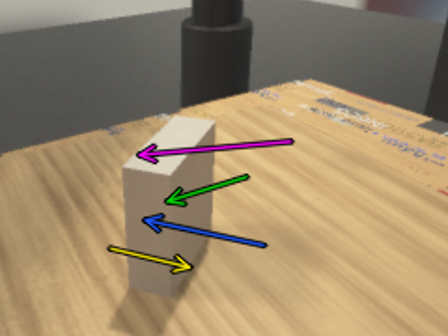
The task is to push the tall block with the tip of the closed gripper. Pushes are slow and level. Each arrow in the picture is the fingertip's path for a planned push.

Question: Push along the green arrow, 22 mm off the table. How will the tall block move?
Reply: It slides, and turns counterclockwise by about 25° (seen from above).
